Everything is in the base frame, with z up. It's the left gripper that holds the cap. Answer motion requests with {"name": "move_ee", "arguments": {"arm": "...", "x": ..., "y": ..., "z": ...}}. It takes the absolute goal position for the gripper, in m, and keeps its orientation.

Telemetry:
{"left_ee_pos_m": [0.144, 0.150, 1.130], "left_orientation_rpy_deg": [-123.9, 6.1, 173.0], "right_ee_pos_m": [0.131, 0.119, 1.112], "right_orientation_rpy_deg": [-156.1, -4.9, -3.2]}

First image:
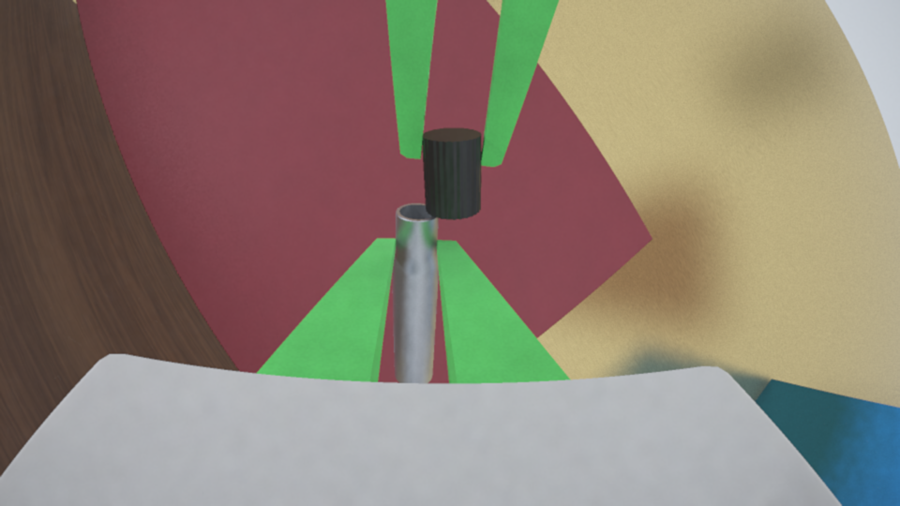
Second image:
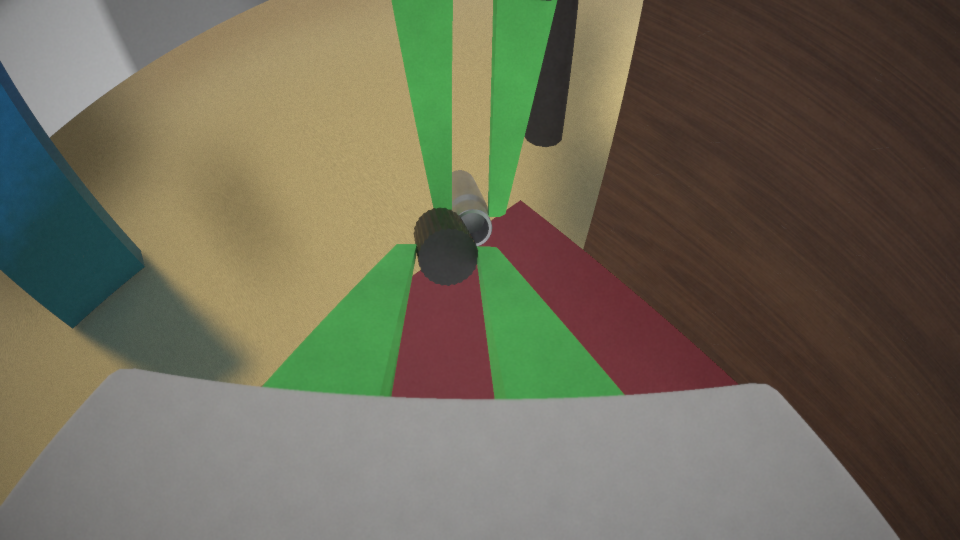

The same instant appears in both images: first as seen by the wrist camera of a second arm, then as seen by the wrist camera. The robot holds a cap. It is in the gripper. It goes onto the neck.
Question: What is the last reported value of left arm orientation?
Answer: [-123.9, 6.1, 173.0]
